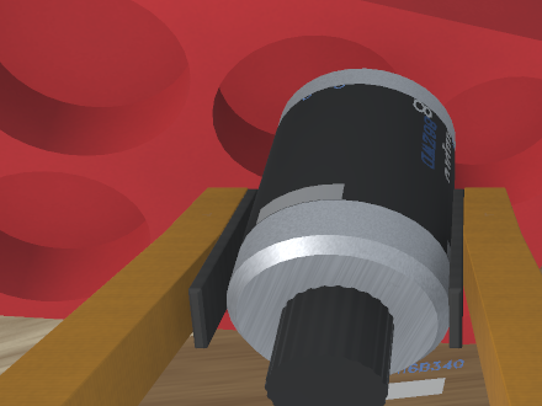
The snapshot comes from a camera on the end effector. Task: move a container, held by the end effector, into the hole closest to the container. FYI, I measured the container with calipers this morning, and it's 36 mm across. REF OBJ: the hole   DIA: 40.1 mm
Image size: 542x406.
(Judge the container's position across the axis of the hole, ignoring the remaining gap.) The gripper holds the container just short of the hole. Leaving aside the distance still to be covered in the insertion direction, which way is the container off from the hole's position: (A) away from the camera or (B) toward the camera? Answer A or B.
A
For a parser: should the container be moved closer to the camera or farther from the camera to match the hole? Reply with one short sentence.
It should be moved closer to the camera.
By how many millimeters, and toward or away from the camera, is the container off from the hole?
1.1 mm away from the camera.
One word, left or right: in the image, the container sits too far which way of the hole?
right
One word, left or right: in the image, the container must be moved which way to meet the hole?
left
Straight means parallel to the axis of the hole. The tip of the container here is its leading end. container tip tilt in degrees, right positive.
12
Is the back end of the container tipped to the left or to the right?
left
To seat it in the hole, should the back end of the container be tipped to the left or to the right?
right
